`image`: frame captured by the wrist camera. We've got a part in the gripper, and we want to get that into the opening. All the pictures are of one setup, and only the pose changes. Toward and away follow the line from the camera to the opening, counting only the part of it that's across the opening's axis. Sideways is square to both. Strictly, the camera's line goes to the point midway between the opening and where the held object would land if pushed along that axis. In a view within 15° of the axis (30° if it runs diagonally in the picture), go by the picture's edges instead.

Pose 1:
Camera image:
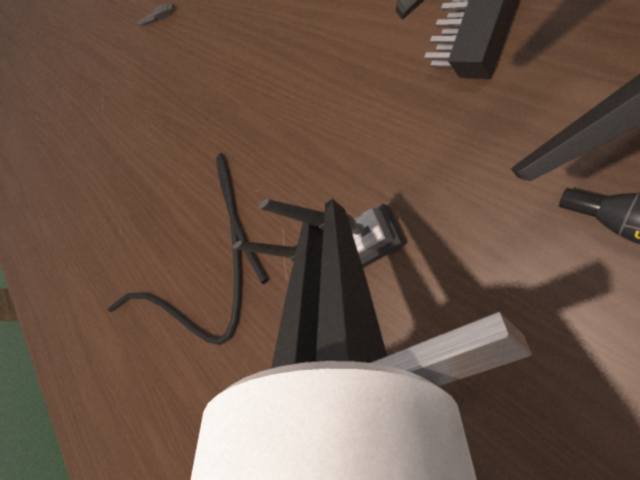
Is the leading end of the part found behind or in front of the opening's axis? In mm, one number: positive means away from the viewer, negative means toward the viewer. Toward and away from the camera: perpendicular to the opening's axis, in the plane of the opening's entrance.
0.0

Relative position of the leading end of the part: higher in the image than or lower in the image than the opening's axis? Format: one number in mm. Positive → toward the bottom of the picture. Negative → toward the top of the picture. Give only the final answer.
0.0

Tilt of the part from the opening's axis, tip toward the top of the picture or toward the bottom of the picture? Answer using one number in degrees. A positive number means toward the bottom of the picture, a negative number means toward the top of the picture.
0
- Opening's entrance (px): (365, 231)

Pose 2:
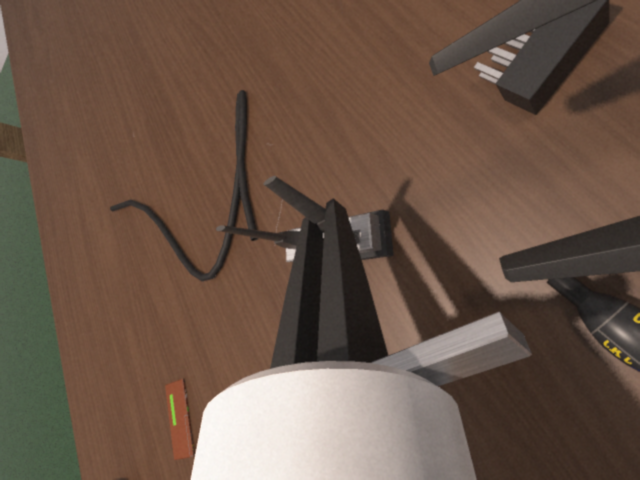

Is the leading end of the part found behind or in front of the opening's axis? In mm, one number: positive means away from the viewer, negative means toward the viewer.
-1.1

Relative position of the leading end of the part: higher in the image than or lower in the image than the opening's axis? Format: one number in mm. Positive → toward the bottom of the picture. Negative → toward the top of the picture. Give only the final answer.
3.6

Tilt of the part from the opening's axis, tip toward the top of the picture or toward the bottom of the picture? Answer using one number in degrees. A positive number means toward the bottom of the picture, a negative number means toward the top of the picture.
13
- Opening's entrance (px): (355, 234)

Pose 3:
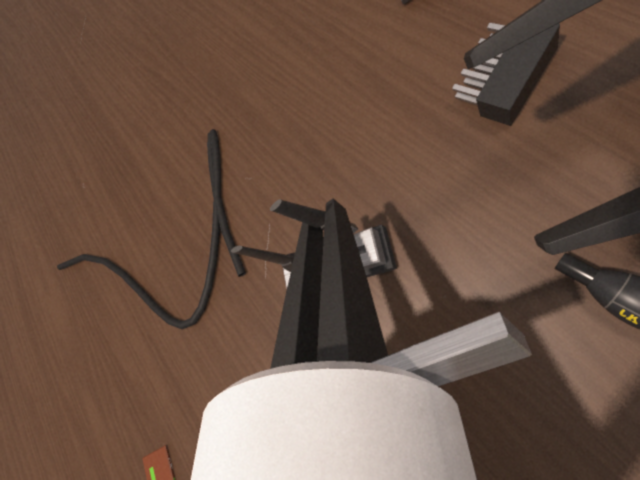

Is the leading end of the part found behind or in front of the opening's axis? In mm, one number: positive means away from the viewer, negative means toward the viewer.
6.6

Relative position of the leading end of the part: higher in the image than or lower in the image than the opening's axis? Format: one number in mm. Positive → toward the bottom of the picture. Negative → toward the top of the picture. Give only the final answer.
-7.8

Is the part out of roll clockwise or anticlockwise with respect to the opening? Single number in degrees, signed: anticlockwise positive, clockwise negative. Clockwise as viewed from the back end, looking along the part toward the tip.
20

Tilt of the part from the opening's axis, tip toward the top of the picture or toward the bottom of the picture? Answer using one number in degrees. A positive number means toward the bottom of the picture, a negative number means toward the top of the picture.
-4
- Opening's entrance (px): (360, 250)

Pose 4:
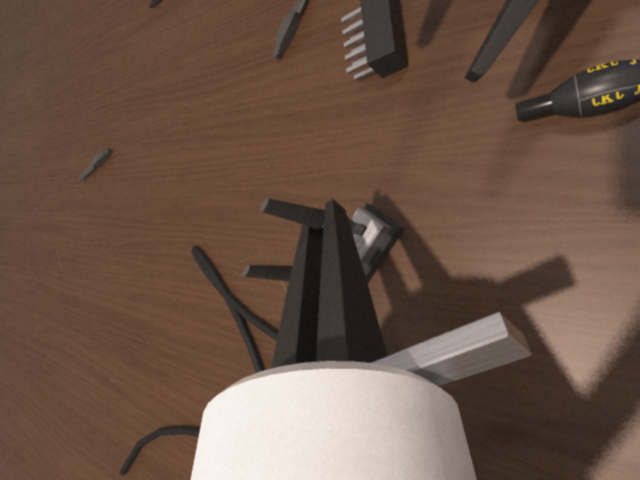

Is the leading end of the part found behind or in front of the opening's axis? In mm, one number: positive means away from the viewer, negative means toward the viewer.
0.0

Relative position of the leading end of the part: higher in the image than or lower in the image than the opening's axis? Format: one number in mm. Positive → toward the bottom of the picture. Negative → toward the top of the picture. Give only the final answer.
0.0

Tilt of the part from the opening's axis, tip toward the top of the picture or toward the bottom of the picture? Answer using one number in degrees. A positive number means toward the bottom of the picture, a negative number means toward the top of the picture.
0
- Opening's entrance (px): (362, 230)

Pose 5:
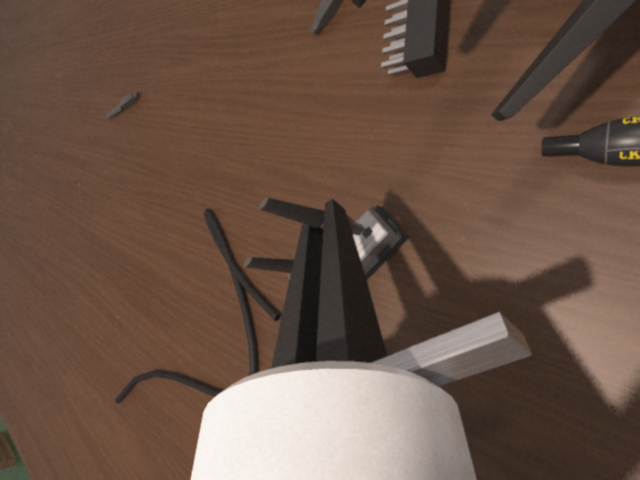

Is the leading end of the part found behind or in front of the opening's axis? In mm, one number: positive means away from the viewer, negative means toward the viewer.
-0.1

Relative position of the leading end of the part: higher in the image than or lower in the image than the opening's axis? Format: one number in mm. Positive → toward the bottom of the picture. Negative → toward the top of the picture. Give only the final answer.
-0.3

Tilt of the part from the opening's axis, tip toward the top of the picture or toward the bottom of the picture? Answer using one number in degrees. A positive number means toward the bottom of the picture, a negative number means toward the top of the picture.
0
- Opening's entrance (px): (367, 232)

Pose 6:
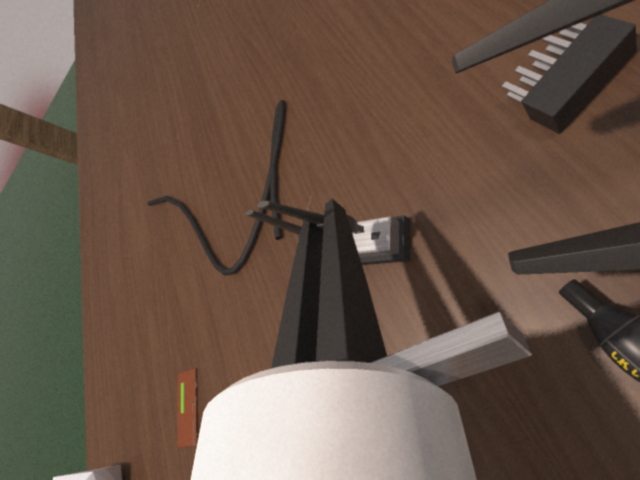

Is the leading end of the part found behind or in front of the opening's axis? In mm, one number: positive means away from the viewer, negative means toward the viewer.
1.4

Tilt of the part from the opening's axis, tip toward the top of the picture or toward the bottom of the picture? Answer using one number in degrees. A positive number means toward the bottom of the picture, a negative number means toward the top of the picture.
-4
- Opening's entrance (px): (375, 235)

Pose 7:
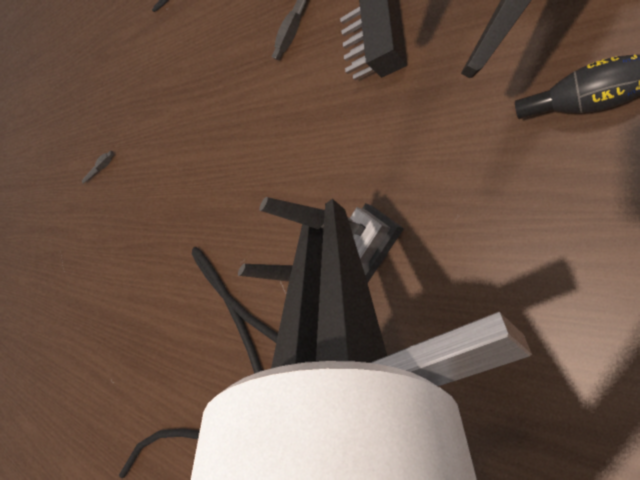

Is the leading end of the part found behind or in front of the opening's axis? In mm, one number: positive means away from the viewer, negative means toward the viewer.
0.0

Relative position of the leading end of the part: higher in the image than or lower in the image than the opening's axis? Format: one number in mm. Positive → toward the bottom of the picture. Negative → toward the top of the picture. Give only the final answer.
0.1

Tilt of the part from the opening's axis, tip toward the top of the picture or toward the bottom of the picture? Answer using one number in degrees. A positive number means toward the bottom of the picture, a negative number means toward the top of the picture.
0
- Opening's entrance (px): (360, 229)

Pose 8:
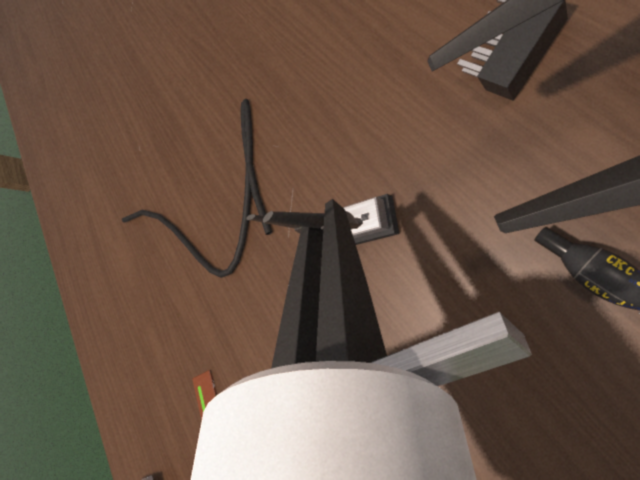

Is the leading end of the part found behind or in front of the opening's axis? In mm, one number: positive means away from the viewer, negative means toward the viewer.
-9.8

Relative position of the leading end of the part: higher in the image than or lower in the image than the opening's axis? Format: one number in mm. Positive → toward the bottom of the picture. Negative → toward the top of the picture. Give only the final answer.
4.1

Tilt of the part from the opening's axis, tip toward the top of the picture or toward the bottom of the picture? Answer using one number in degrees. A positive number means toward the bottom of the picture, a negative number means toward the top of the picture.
-4
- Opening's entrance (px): (365, 216)
